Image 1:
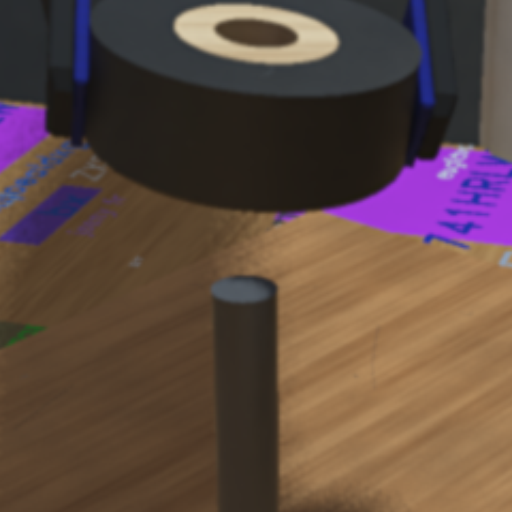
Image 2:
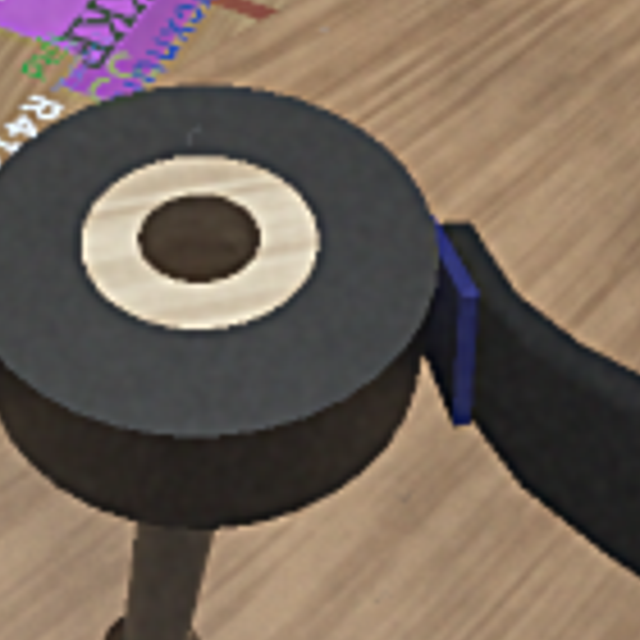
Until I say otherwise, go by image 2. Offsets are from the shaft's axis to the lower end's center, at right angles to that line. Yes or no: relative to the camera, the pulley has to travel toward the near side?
Yes
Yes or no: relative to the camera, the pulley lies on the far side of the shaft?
Yes
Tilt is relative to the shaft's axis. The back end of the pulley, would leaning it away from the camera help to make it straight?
No
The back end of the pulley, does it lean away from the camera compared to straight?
Yes
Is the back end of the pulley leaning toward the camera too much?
No
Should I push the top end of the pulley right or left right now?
Right
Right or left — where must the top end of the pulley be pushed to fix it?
It must be pushed to the right.
